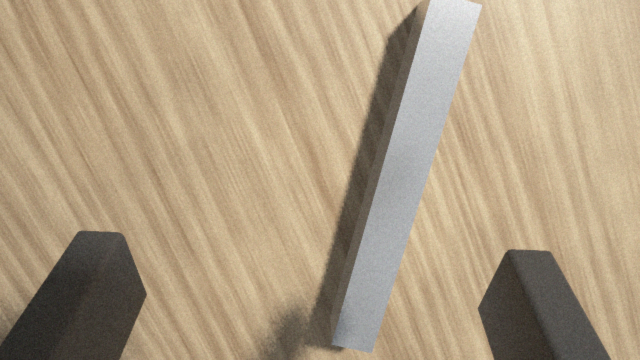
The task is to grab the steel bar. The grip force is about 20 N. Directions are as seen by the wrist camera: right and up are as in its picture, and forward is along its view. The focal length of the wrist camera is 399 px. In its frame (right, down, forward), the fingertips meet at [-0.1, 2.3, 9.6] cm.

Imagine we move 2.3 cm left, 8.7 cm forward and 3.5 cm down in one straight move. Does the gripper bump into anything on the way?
Yes.

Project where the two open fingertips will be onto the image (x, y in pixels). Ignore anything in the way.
[173, 301] and [358, 309]
